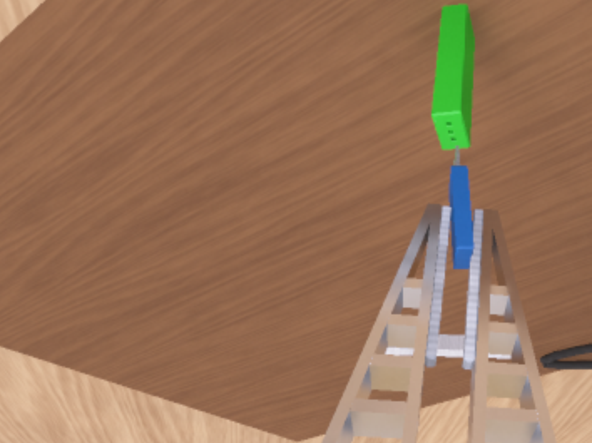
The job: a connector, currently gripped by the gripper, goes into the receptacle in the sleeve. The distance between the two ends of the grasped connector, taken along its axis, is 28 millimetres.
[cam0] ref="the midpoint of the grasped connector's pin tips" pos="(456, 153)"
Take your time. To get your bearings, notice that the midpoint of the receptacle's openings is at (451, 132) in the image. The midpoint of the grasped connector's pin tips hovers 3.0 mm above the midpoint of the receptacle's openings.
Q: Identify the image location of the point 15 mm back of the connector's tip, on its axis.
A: (459, 208)

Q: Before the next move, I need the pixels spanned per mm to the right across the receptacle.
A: 4.5

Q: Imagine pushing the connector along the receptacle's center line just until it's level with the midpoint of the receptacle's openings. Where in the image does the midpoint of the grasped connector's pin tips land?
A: (456, 144)

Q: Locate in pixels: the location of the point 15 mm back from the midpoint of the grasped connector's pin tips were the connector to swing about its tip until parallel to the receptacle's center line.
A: (453, 206)

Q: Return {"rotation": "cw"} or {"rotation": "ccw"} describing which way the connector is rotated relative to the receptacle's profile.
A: {"rotation": "cw"}

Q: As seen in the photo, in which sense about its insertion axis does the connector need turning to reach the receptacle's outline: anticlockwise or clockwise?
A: anticlockwise

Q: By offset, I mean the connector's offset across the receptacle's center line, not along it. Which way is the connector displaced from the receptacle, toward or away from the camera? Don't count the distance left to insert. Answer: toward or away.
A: away

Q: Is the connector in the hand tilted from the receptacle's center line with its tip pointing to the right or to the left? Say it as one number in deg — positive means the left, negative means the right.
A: 6

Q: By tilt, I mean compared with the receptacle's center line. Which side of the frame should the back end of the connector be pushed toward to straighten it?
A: Left

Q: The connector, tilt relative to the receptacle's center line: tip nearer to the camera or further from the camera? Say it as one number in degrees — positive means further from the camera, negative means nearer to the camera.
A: -2

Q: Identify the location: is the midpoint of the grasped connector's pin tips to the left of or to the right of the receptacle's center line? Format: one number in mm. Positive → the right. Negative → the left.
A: 1.4

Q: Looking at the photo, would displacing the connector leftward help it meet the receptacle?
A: Yes
